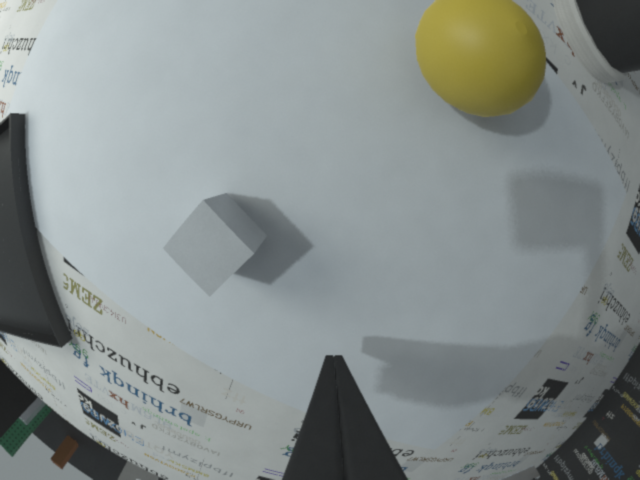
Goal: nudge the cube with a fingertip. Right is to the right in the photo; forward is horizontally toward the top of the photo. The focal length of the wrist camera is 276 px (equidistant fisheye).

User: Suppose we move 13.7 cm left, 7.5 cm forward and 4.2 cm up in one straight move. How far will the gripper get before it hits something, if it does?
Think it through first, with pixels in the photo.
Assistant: Path of the gripper's tip: (333, 362) to (23, 241)
Height above the table: 2.6 cm to 6.8 cm
Nothing is in the way.
Answer: All the way
